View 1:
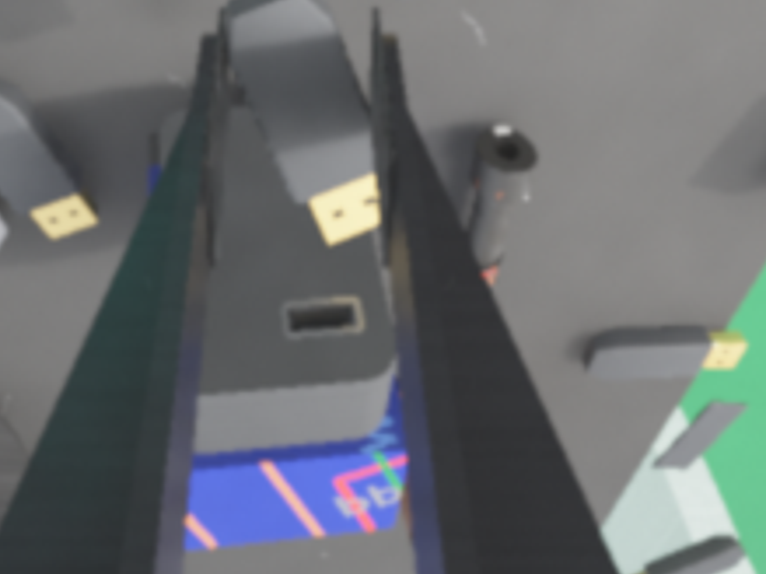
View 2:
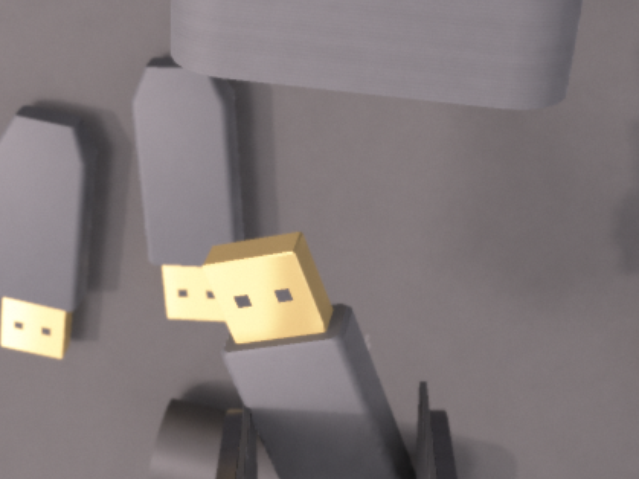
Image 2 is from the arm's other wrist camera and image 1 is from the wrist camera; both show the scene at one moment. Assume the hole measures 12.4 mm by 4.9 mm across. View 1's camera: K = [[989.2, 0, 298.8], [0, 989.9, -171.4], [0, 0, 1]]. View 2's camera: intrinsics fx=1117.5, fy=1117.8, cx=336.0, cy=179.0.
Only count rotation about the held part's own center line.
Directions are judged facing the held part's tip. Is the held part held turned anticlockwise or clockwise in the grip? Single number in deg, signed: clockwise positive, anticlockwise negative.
+12
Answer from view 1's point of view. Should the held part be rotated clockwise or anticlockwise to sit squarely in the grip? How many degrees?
clockwise, 12°
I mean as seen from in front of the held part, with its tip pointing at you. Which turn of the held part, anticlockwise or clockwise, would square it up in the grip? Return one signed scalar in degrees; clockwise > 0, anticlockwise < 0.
-12
